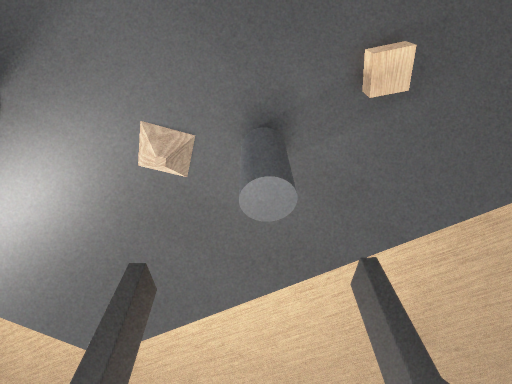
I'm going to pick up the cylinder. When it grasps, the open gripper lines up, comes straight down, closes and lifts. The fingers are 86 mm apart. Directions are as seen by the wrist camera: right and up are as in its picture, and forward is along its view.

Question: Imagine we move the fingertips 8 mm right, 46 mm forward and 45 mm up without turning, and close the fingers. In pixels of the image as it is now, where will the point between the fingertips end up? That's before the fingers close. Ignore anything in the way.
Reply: [268, 175]

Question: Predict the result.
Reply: The fingers miss it, and close on air.

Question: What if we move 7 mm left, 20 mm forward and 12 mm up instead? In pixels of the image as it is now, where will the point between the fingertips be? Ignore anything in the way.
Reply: [239, 238]

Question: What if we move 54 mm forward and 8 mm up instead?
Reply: [254, 234]

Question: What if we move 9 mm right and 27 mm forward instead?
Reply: [271, 258]

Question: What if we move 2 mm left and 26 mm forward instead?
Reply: [250, 258]

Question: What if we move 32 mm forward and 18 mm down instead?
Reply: [254, 289]

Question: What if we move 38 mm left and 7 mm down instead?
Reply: [164, 291]

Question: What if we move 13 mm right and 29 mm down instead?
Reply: [285, 342]

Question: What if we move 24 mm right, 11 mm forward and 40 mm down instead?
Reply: [305, 352]
